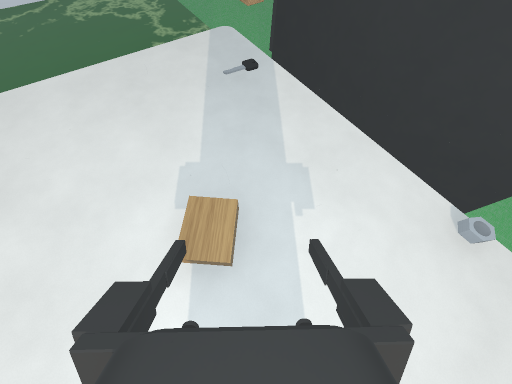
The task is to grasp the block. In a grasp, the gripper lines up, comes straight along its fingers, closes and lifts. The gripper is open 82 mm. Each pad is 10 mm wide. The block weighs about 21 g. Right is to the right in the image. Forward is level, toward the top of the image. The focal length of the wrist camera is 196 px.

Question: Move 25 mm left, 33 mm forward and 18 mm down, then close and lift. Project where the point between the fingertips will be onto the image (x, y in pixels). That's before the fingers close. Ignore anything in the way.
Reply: (218, 209)

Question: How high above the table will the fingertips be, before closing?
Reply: 8 mm

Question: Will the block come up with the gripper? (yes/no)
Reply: yes

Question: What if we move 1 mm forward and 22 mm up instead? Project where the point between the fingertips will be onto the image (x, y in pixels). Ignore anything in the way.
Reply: (248, 235)

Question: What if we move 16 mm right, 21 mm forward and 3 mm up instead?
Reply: (271, 214)

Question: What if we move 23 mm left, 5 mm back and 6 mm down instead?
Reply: (214, 255)

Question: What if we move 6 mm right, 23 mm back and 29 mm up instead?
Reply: (259, 281)

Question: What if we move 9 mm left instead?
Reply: (234, 245)
